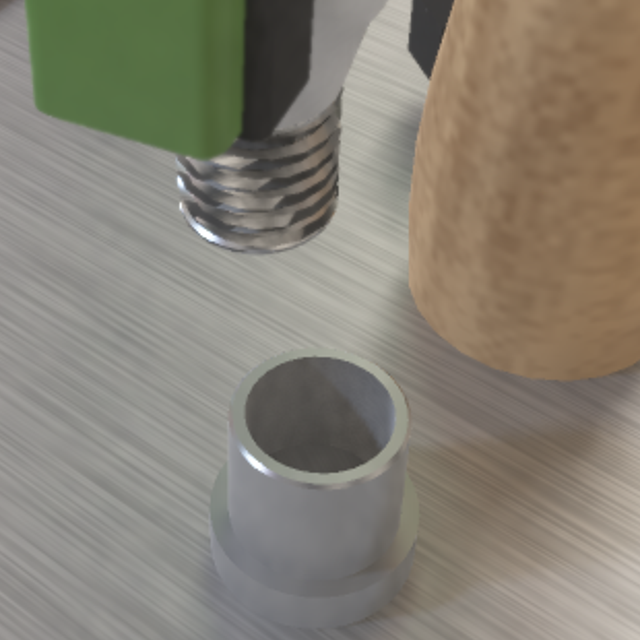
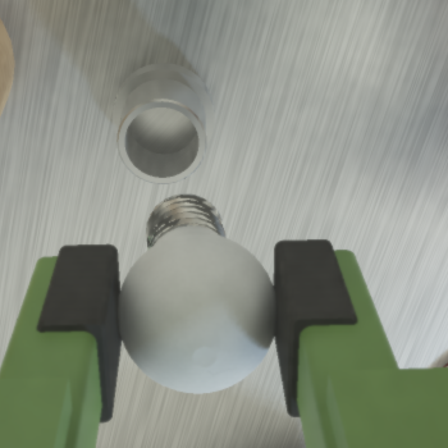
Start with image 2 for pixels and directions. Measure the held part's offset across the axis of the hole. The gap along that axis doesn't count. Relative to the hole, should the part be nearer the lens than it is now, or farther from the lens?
Nearer
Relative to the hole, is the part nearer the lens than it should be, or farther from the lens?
Farther
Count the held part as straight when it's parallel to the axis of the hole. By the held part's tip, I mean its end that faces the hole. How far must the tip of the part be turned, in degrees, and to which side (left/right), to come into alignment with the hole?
4 degrees, right
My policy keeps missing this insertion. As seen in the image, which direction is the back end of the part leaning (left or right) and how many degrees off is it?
Right, 4 degrees
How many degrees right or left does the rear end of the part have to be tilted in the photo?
4° left.
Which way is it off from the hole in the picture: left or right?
Right
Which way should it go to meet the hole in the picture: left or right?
Left
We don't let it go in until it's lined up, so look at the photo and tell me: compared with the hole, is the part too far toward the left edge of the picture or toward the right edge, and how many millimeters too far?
Toward the right edge, 5 mm
